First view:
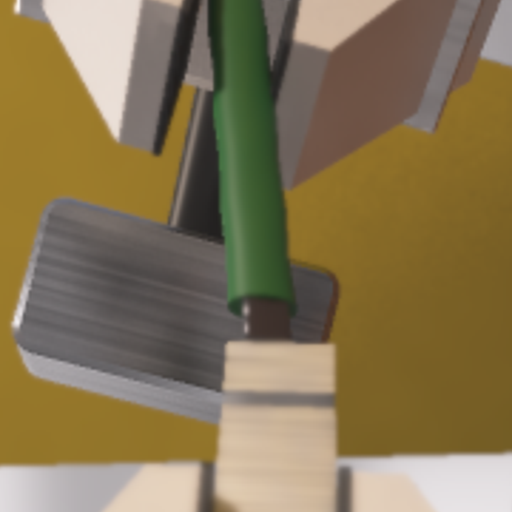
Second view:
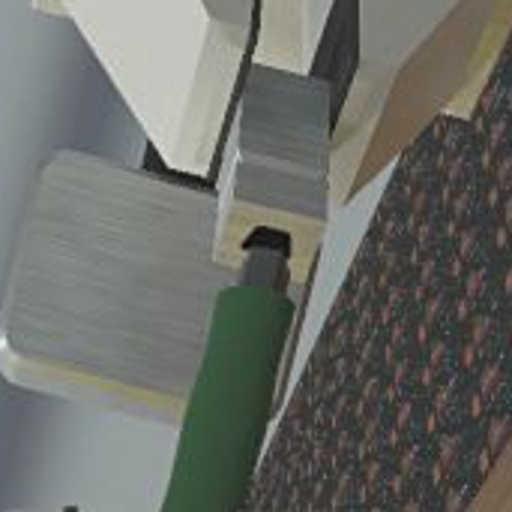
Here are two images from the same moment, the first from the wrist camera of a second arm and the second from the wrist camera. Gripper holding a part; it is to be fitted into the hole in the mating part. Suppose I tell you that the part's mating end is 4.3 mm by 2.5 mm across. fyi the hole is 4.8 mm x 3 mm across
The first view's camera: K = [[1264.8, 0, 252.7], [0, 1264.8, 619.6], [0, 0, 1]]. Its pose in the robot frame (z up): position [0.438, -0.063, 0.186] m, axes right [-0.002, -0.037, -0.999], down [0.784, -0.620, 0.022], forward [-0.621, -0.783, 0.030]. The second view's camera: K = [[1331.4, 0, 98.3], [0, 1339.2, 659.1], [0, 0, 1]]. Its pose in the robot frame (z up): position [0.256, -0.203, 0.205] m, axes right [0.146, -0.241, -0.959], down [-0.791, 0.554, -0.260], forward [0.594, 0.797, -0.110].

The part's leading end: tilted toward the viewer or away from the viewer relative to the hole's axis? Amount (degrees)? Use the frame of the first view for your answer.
10° away
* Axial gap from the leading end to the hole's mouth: 8.9 mm
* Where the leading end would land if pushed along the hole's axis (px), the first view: (263,416)
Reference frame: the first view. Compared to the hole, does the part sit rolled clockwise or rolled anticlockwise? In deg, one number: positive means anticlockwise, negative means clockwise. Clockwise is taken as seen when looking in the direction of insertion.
13
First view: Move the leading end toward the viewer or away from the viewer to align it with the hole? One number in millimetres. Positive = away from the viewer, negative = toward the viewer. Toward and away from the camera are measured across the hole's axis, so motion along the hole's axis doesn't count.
-4.6
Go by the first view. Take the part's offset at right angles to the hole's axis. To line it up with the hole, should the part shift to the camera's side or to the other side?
the camera's side
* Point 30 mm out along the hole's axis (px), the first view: (287,169)
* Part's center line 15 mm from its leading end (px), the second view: (230,401)
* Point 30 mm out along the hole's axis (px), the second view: (254,486)
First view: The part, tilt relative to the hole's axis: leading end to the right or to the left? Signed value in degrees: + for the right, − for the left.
6
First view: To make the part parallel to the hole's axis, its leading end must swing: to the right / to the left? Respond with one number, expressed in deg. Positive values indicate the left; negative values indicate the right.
6
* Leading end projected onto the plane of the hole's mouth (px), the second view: (270,195)
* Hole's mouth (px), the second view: (269,242)
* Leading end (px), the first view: (266,348)
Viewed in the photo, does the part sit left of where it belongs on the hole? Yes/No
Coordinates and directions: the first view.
Yes
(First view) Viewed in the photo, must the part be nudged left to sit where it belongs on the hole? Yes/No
No
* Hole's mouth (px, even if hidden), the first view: (279,375)
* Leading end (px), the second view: (266,259)
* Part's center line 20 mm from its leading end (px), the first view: (251,188)
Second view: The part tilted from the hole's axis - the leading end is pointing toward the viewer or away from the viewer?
Toward
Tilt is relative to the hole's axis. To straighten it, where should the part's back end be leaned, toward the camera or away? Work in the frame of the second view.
It should be leaned toward the camera.
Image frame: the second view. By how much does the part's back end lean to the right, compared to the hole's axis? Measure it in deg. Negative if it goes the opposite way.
-8
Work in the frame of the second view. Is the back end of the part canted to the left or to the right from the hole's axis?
Left
